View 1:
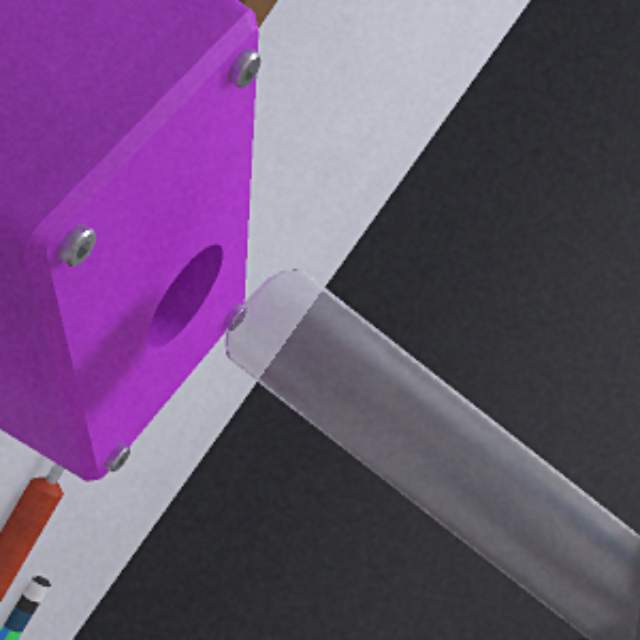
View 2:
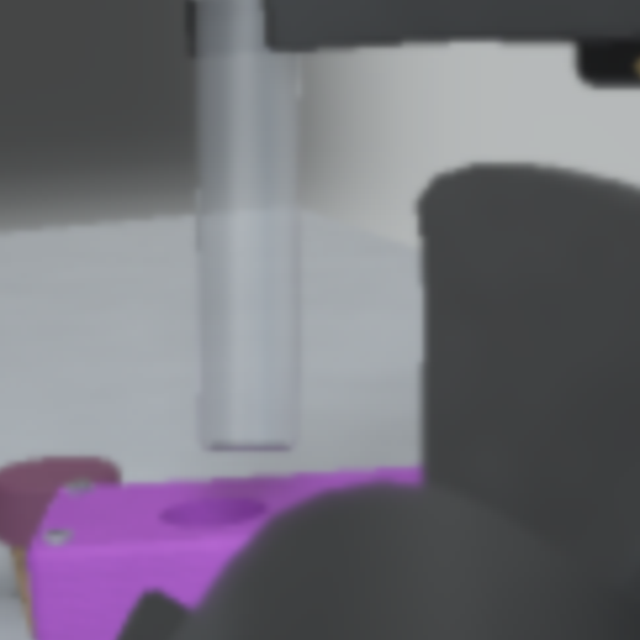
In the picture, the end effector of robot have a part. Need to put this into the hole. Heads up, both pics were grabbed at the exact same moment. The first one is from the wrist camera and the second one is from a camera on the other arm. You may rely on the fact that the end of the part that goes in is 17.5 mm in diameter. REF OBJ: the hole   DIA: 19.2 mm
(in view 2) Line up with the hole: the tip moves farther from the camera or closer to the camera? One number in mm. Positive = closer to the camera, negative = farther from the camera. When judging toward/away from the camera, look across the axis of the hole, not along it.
-2
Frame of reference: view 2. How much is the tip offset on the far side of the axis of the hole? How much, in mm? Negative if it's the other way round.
-2
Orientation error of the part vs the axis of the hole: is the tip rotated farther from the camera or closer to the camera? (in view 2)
Closer
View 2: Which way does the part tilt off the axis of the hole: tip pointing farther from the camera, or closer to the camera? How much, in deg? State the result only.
7° closer
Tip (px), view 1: (261, 311)
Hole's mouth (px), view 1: (185, 297)
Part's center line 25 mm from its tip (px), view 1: (392, 414)
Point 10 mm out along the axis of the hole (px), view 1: (243, 333)
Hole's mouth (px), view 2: (213, 512)
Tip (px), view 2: (248, 447)
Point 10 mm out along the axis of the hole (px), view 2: (209, 457)
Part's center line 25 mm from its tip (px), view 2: (247, 302)
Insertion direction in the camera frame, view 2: [0.05, 0.98, 0.19]
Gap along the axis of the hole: 12 mm
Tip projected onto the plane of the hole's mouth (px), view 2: (252, 512)
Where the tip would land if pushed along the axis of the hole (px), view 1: (192, 266)
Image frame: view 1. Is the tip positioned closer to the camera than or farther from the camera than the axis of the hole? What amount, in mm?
6 mm closer
